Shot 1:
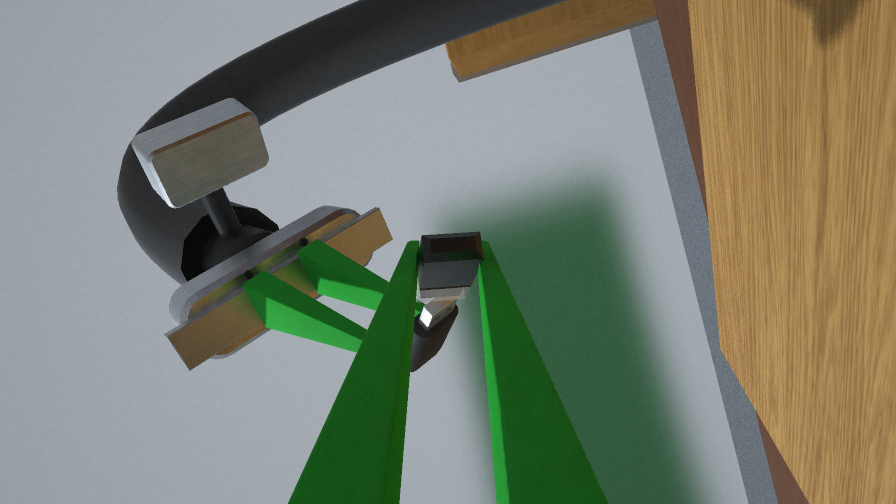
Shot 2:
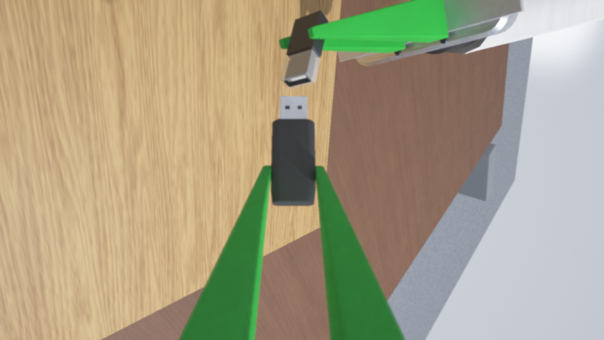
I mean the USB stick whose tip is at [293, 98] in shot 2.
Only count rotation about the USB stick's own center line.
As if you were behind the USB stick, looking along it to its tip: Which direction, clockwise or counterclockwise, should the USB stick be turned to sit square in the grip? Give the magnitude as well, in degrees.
0°
